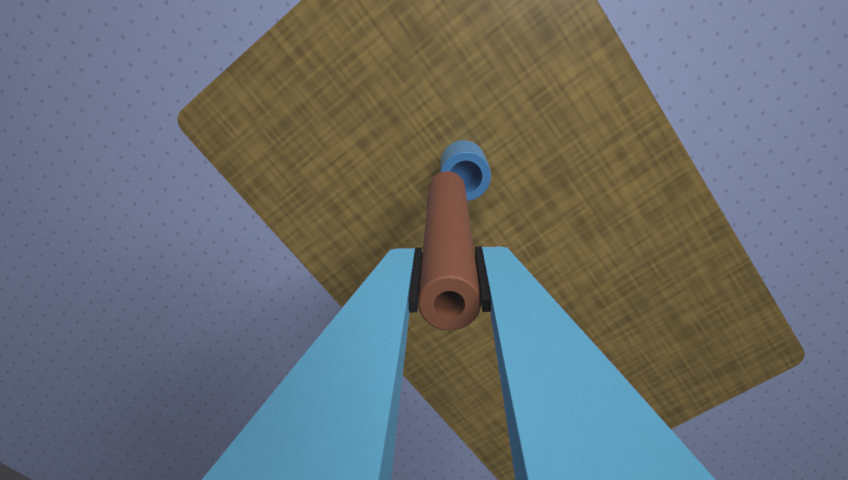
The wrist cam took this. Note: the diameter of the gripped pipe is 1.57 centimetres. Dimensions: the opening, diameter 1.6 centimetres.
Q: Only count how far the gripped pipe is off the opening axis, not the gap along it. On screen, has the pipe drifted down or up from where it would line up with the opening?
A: Up
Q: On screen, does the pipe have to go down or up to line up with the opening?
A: Down
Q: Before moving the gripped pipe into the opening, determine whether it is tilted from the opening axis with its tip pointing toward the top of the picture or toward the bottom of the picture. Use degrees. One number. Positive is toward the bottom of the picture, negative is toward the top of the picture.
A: -1
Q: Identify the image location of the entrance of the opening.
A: (465, 177)
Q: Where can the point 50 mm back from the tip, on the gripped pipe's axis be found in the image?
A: (447, 232)
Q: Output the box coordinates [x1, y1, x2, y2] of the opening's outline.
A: [449, 160, 482, 192]
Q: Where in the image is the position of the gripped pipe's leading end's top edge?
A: (447, 171)
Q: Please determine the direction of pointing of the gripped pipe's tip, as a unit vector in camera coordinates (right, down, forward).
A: [0.05, -0.38, 0.92]
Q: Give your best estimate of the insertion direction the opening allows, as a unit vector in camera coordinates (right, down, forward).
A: [0.04, -0.36, 0.93]
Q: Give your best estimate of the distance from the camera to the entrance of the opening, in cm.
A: 25.0 cm
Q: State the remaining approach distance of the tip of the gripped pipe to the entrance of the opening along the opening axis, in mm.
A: Unclear from nearly end-on: roughly 8 to 34 mm. A look from the side would help.
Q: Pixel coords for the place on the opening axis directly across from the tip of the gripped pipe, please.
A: (469, 194)
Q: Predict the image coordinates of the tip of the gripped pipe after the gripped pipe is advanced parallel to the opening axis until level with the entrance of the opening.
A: (445, 172)
